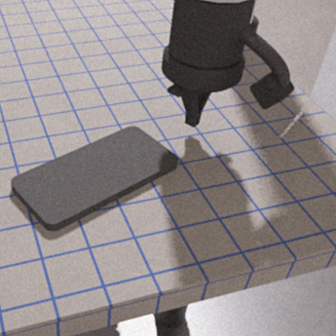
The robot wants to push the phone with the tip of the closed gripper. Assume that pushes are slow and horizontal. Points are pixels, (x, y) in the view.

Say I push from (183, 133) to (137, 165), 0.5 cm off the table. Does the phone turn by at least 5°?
Yes
